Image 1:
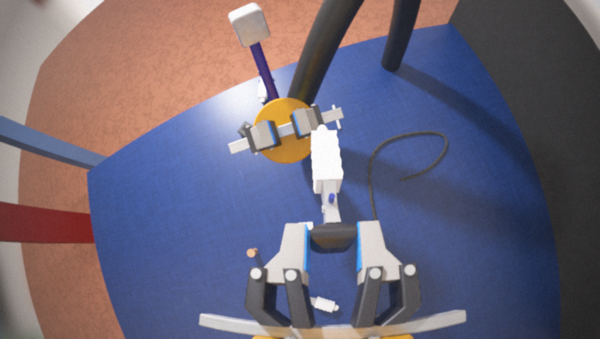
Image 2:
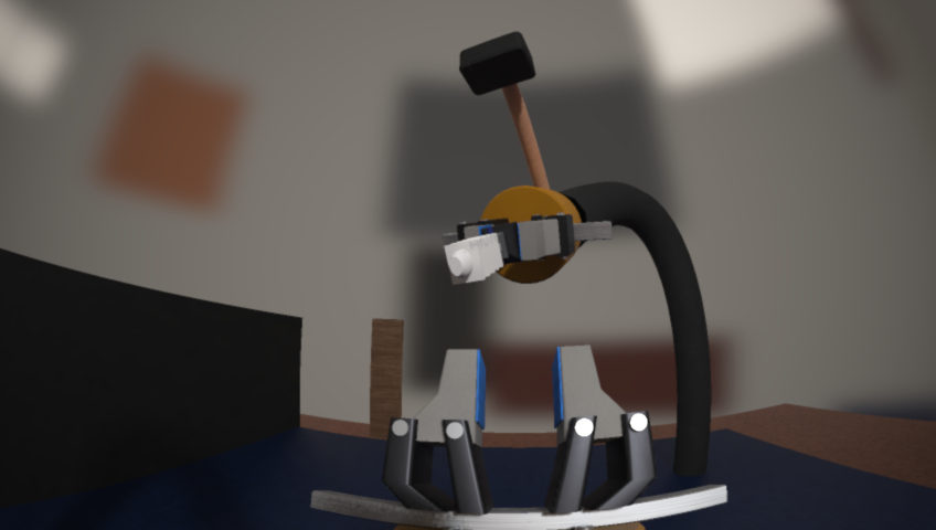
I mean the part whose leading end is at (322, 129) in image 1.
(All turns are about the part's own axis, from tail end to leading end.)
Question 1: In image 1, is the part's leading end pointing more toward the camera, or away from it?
Away
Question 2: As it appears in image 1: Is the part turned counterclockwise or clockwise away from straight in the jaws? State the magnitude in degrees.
6 degrees clockwise
